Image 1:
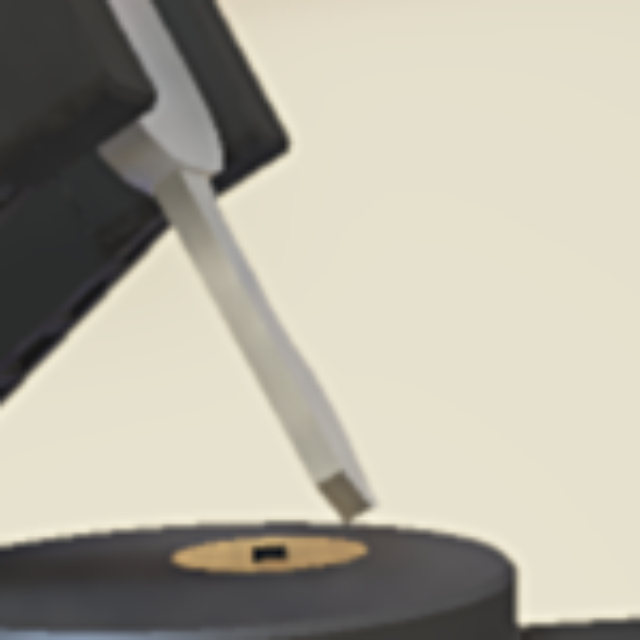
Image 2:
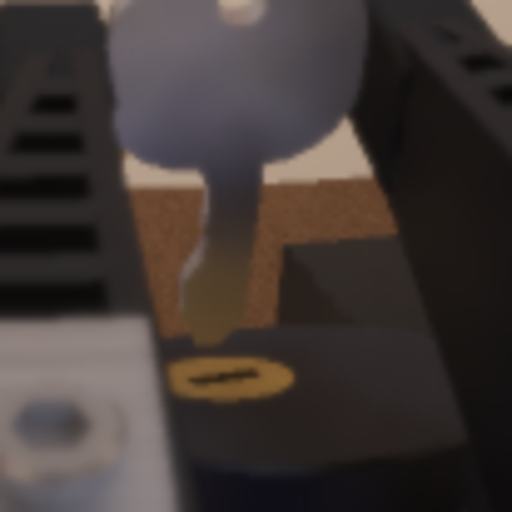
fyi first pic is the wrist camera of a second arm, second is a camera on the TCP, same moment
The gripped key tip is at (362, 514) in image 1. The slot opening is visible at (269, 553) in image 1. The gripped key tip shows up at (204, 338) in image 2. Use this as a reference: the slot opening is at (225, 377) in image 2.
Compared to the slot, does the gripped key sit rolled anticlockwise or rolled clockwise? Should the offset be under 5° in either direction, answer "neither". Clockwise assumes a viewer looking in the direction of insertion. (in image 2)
Clockwise

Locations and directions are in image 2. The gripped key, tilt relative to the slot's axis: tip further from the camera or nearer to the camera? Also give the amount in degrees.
Further, 28°

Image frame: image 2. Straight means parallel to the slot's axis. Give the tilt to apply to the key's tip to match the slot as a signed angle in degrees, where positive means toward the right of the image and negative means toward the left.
+2°

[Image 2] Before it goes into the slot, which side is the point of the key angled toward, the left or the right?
It's angled toward the left.

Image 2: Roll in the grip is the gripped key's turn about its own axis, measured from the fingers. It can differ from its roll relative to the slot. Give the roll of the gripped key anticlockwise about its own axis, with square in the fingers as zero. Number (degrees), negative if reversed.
0

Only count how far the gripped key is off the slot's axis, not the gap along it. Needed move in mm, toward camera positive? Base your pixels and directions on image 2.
6 mm
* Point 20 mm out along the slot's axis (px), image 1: (254, 235)
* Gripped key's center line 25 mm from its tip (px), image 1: (173, 168)
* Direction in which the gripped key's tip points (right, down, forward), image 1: [0.48, 0.87, 0.07]
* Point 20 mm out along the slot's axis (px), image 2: (237, 184)
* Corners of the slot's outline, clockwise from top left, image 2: (185, 378), (252, 369), (264, 375), (196, 386)
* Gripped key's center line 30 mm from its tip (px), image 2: (230, 106)
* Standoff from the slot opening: 2 mm
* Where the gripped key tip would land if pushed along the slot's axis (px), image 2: (202, 359)
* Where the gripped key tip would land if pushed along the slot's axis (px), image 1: (363, 550)

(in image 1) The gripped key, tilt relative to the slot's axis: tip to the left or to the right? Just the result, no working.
Right

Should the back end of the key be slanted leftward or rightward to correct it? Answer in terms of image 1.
It should be slanted rightward.

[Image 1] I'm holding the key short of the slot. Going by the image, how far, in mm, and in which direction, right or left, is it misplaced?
6 mm, right

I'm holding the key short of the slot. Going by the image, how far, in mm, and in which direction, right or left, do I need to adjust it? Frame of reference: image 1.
6 mm, left
